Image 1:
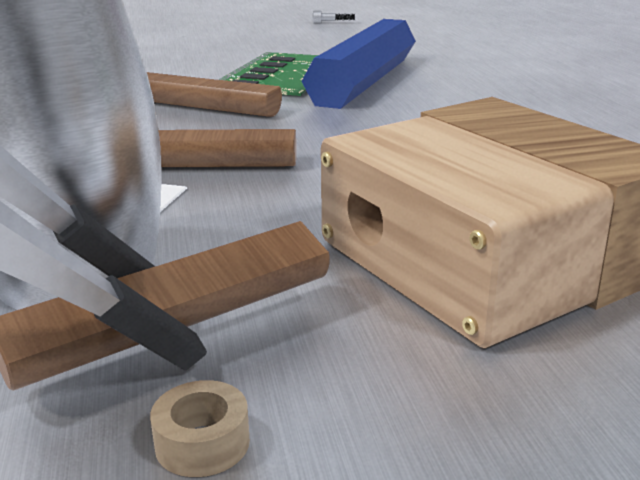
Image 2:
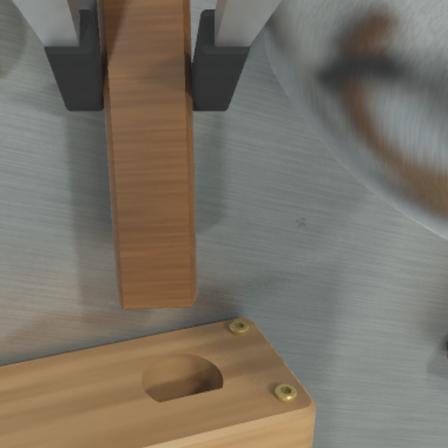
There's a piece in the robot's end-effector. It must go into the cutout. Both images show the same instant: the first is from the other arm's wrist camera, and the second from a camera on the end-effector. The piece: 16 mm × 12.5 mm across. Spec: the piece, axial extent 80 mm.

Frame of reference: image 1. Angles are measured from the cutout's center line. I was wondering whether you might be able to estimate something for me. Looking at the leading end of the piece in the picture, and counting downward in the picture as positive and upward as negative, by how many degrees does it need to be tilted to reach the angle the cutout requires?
+2°
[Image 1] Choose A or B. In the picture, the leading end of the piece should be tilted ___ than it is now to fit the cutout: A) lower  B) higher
A
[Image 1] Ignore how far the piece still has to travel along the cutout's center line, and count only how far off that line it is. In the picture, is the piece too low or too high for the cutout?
It's too low in the picture.
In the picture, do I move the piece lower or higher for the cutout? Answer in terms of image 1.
Move it higher in the picture.
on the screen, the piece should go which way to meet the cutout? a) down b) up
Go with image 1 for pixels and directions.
b
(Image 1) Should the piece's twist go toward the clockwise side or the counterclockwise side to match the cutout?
counterclockwise
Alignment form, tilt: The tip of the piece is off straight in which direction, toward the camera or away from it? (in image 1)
The tip is off straight by 2° away from the camera.
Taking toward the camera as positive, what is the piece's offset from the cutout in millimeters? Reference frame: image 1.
3 mm
